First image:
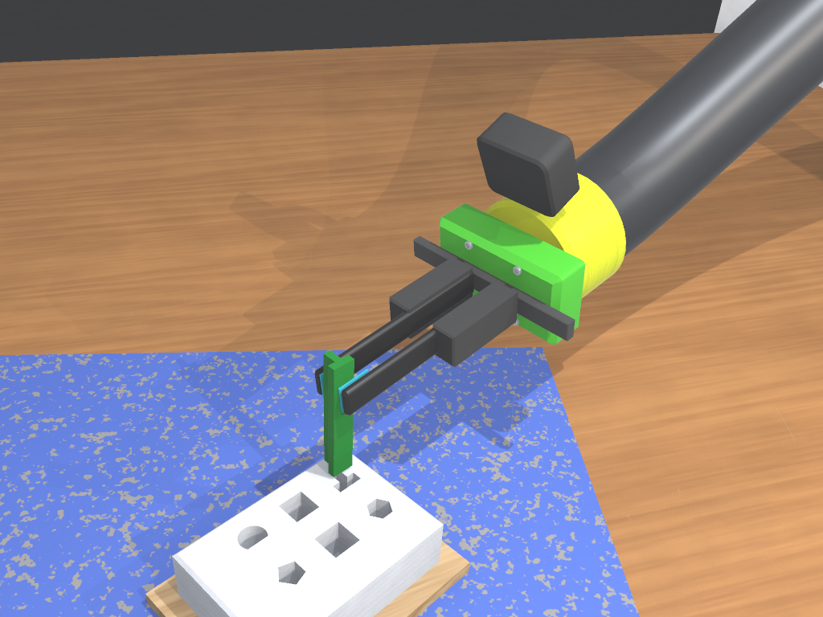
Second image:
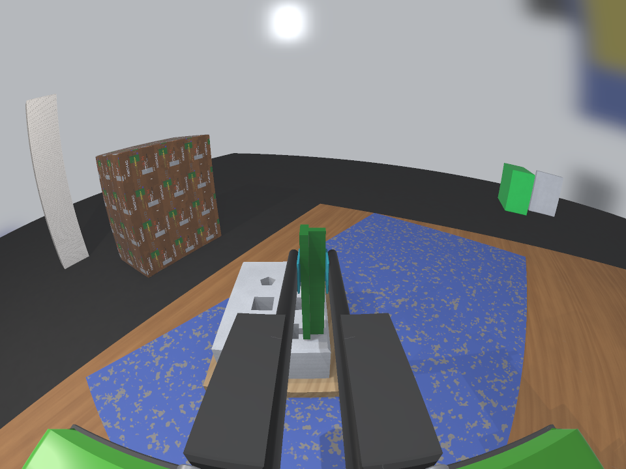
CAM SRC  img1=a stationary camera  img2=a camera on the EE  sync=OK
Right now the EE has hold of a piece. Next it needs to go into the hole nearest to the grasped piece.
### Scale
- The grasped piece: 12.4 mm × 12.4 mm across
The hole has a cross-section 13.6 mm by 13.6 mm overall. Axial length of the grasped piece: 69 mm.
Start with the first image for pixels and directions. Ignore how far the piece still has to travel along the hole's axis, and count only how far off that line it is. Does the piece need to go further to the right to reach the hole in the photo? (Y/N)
Y
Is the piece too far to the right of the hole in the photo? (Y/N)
N
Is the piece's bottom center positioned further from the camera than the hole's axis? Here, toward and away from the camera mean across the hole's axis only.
yes
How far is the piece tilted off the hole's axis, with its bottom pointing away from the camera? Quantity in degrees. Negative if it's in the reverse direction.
0.0
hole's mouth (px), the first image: (341, 477)
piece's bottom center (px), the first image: (335, 464)
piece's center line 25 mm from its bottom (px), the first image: (335, 428)
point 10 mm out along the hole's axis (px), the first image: (341, 463)
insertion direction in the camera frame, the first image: [-0.05, 0.82, 0.57]
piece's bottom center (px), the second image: (313, 332)
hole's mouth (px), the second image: (301, 331)
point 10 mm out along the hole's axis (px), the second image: (300, 319)
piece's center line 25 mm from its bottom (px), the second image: (313, 301)
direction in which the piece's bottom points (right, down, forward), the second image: [0.01, 0.90, 0.43]
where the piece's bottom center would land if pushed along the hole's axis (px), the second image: (313, 333)
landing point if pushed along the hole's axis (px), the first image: (335, 467)
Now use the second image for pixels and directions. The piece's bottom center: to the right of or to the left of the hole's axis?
right
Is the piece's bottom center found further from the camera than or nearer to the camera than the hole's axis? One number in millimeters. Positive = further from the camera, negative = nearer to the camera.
-2.7
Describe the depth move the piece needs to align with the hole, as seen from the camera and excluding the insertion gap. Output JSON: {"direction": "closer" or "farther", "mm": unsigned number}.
{"direction": "farther", "mm": 2.7}
